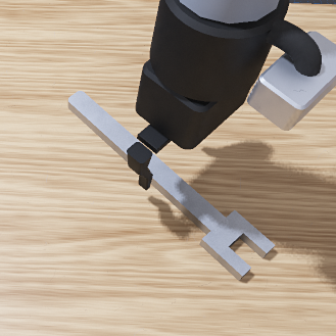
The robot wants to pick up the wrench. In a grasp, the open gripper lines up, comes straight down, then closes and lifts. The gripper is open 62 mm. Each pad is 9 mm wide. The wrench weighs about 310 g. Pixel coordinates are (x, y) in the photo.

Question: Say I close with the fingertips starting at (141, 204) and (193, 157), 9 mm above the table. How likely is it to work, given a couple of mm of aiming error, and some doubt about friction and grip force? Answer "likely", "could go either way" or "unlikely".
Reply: could go either way
